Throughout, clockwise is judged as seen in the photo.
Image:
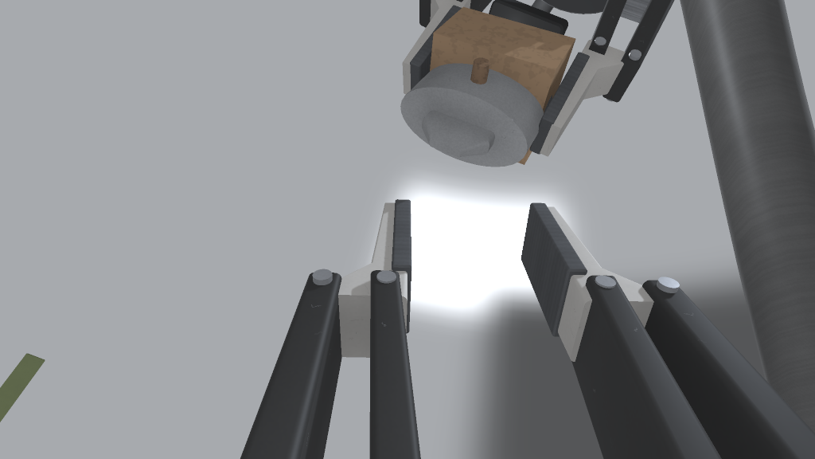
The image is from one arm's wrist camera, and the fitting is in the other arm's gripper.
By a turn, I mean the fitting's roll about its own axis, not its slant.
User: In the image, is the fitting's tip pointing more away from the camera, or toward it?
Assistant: toward

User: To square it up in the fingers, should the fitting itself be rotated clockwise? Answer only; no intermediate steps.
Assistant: yes
